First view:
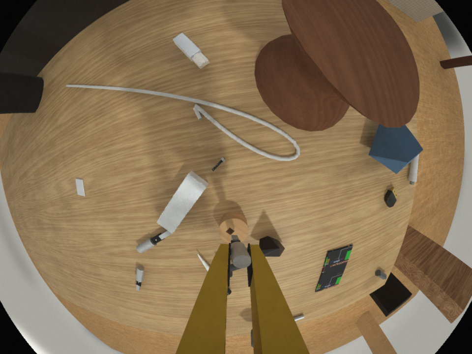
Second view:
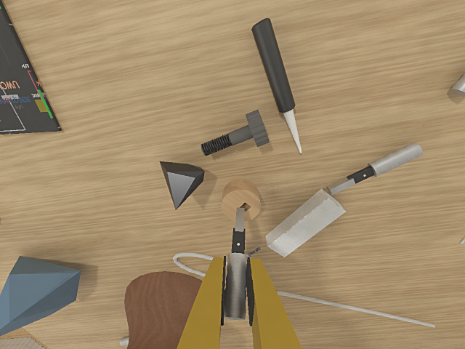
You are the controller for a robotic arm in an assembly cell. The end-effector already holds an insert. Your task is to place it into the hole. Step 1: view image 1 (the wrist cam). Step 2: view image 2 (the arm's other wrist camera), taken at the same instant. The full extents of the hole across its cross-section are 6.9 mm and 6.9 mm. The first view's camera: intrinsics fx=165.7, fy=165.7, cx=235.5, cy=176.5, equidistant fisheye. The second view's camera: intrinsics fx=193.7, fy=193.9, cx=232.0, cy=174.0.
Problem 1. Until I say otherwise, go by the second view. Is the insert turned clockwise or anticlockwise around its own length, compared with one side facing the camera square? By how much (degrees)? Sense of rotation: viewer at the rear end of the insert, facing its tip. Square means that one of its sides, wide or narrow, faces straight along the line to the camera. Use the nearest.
Unclear from this view: probably between 36° clockwise and 3° anticlockwise. A closer look or another angle would help.
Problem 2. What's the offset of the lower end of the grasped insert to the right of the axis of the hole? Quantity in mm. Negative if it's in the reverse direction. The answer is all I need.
-4
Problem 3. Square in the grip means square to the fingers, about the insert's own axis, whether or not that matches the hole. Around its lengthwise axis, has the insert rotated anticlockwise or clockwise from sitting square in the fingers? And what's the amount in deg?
Hard to tell from this view: somewhere between 26° clockwise and 13° anticlockwise. A closer look or another angle would help.
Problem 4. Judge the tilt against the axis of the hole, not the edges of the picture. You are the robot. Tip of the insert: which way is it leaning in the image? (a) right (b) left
a
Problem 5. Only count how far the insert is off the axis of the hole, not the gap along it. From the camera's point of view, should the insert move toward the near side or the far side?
Toward the far side.
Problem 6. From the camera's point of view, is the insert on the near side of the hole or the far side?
The near side.
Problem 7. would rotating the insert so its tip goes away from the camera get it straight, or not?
yes
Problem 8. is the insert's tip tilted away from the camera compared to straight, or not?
no
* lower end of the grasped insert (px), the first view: (234, 237)
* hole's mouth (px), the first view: (230, 231)
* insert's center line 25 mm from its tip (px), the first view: (236, 244)
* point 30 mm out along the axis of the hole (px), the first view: (229, 248)
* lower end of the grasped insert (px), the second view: (240, 209)
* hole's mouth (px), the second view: (245, 207)
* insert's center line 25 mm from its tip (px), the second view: (238, 240)
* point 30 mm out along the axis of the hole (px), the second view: (247, 233)
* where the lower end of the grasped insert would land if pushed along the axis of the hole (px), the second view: (240, 203)
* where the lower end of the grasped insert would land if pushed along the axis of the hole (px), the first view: (234, 233)
